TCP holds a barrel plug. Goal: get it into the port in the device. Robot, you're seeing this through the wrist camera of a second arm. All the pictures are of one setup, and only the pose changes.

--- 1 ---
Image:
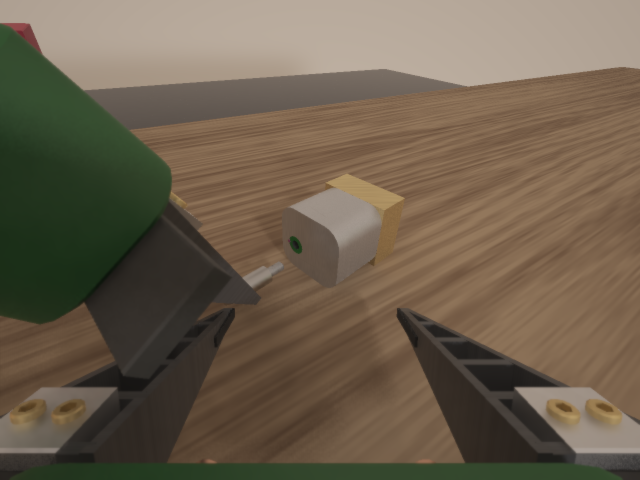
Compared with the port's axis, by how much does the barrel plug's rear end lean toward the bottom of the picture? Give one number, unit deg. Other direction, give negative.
1
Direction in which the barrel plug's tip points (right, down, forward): [0.69, -0.40, 0.60]

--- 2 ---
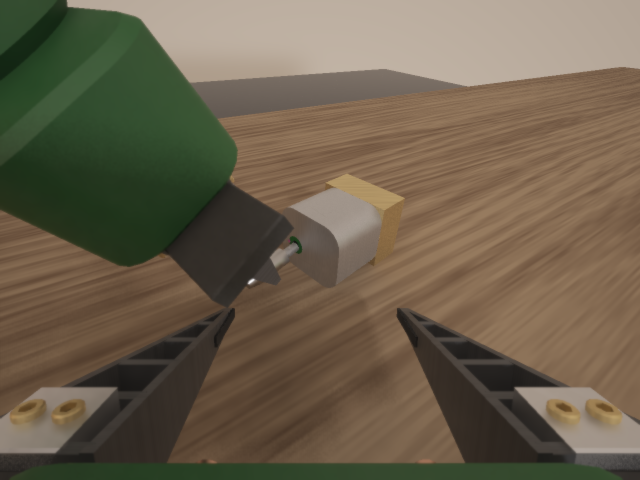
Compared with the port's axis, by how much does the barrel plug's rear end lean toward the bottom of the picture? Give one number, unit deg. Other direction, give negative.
7
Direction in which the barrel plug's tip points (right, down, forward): [0.66, -0.52, 0.54]

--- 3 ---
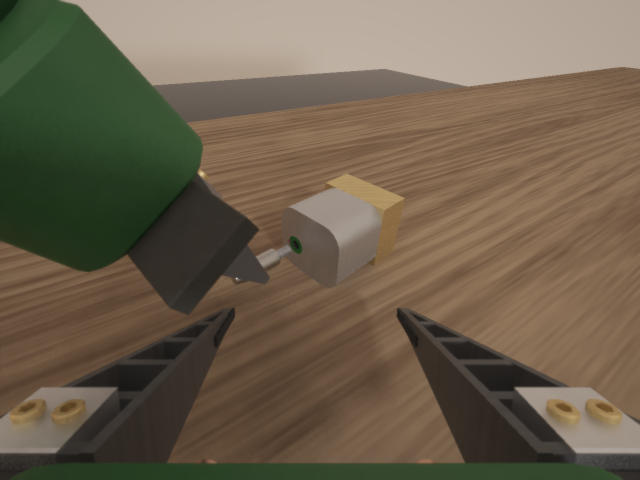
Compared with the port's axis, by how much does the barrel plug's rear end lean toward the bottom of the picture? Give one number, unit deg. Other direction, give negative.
0
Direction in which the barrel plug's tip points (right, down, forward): [0.71, -0.40, 0.58]

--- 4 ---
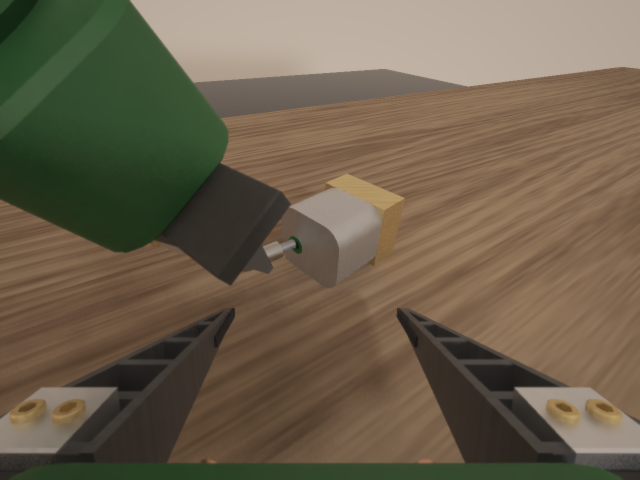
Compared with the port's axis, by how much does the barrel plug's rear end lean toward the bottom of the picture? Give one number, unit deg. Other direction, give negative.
-5
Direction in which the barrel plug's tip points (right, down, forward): [0.79, -0.34, 0.51]

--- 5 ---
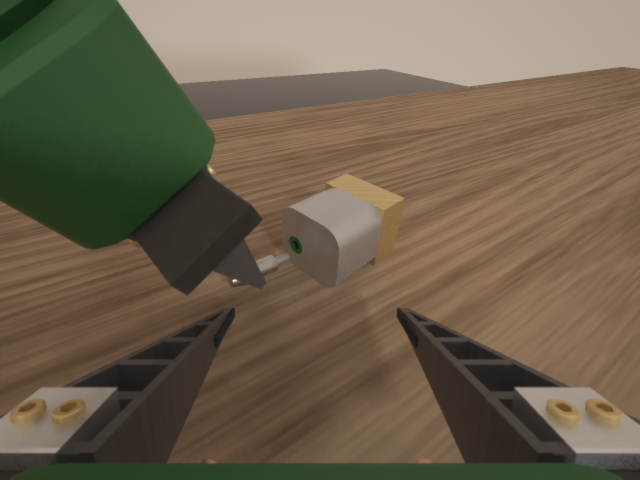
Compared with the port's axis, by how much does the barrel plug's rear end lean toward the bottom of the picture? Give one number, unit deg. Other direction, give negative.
-5
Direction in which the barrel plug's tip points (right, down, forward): [0.73, -0.31, 0.61]

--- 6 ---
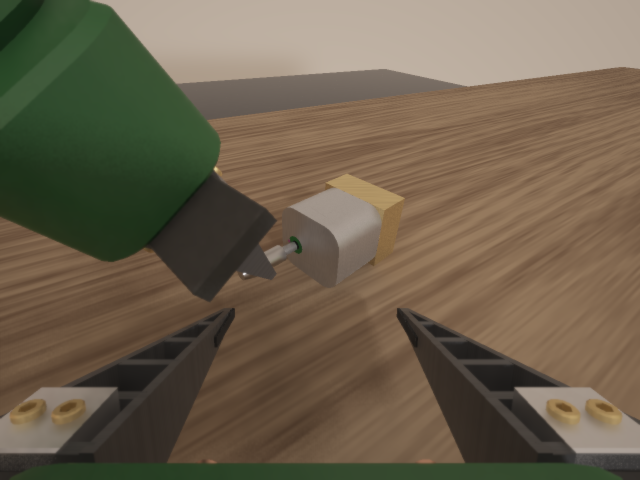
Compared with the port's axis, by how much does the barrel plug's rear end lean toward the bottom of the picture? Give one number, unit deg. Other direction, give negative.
0
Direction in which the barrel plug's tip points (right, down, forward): [0.71, -0.40, 0.58]
